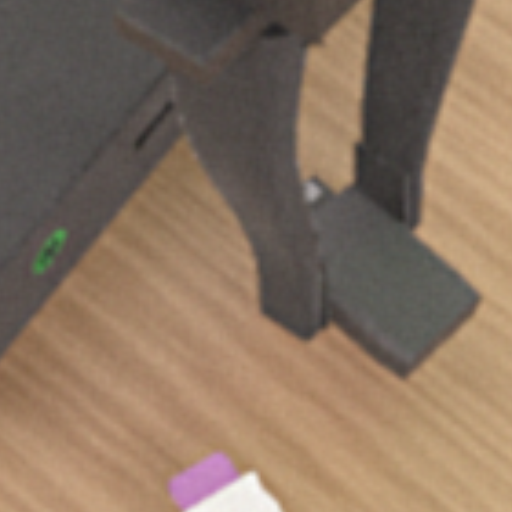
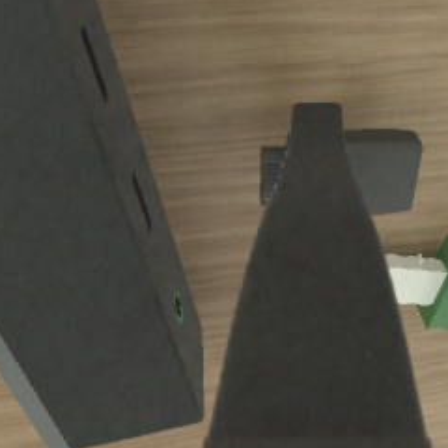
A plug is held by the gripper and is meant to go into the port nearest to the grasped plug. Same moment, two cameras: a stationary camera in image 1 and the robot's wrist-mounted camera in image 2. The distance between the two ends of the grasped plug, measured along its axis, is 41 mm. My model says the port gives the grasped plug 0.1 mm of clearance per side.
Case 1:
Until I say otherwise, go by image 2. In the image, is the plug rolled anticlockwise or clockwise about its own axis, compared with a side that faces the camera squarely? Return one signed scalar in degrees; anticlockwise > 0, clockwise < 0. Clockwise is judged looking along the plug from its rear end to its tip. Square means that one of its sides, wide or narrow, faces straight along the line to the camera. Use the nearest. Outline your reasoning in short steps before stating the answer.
Across its tip, its midline runs from (260, 203) to (261, 149)
Square to the camera, that would run from (262, 209) to (259, 144)
So it's rolled about 34° anticlockwise
So: 34

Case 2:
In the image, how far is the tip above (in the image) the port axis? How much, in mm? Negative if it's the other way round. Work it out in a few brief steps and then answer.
Tip at (260, 177), port at (142, 203)
Gap along the axis ≈ 30.7 mm
Pushed straight in, it lands at (143, 199)
Its miss has a component of 3.7 px toward the top of the picture
Scale that way ≈ 3.91 px/mm
Offset = 3.7 / 3.91 = 0.9 mm
So: 0.9

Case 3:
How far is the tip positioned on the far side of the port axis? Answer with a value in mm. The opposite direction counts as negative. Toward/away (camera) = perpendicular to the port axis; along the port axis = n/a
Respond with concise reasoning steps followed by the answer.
Image 2: tip at (260, 177), port at (142, 203)
Image 1: tip at (285, 202), port at (159, 118)
Let g be the gap along the axis, d the offset away from image 2's camera, and s the offset downward in image 2
s ≈ -0.9 mm
In image 2 it looks 30.4 mm out along the axis: 0.98 g + 0.2 d = 30.4
In image 1 it looks 1.1 mm across the axis (down is positive): 0.89 d + 0.45 s = 1.1
Solving: g = 30.7 mm, d = 1.7 mm
So: 1.7

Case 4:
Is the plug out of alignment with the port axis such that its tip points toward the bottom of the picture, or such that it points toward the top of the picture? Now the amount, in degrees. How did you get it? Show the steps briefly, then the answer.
Tip at (260, 177)
30 mm back along its center line: (371, 172)
If it were straight, that would be at (372, 156)
The difference has a component of 16.4 px toward the bottom of the picture
At about 3.72 px/mm, that's 16.4 / 3.72 = 4.4 mm
Its rear end leans asin(4.4 / 30) = 8° that way, so its tip points toward the top of the picture
So: up, 8°

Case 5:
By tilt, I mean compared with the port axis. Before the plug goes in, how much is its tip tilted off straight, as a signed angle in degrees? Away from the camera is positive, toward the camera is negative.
-6°

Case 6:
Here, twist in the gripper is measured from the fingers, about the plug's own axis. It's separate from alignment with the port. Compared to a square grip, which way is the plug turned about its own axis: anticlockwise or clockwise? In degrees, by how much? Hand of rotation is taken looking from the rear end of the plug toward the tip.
clockwise, 1°
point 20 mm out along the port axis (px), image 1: (242, 169)
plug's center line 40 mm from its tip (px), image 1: (437, 333)
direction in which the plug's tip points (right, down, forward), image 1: [-0.70, -0.63, 0.34]
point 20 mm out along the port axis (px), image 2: (220, 188)
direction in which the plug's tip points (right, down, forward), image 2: [-0.98, 0.04, -0.19]
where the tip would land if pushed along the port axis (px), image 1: (157, 123)

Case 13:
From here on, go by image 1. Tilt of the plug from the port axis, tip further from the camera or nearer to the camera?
further

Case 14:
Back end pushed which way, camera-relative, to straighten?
Away from the camera.
